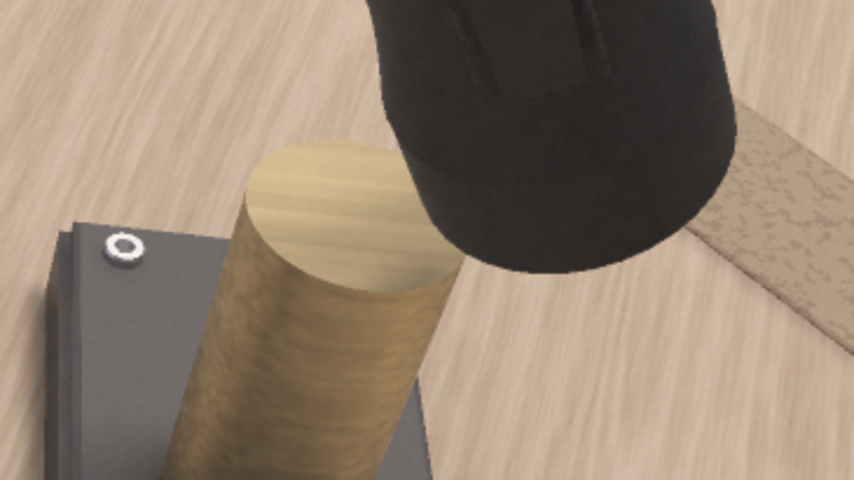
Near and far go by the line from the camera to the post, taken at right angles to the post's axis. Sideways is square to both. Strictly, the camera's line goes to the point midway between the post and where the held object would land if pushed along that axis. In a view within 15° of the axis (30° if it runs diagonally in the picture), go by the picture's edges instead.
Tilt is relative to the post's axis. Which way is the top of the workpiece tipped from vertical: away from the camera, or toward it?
toward
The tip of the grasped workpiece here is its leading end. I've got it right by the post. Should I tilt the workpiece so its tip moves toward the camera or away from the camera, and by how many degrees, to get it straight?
Tip toward the camera, 20°
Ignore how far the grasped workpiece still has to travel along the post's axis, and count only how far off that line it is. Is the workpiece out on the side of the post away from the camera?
No
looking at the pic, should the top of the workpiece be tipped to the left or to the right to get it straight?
right
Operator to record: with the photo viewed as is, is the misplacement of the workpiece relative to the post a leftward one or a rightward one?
Rightward
